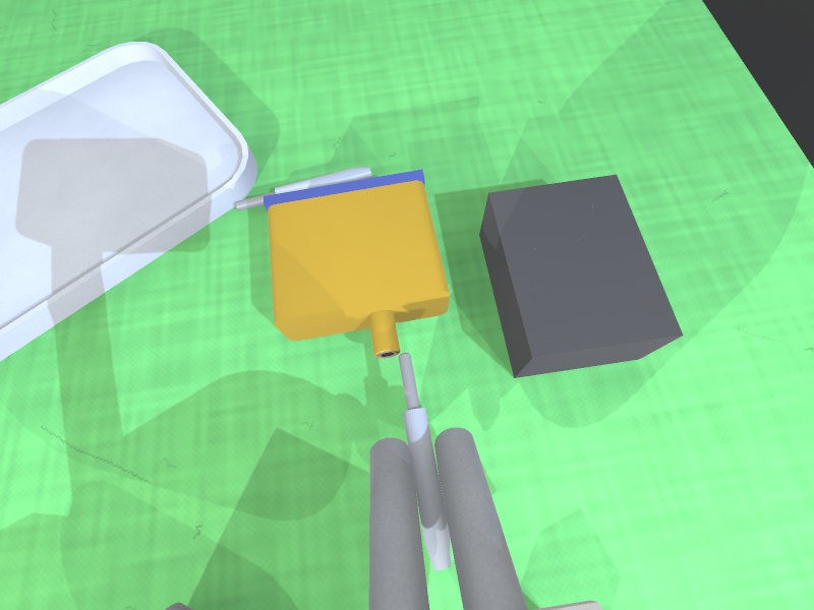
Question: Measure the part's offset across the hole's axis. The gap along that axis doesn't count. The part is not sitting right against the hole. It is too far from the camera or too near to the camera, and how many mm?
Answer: Too near to the camera, by 2.4 mm.

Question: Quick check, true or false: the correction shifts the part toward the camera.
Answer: False

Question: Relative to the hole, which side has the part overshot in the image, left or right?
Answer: Right

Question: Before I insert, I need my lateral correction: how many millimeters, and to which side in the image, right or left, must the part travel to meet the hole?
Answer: 5.3 mm, left
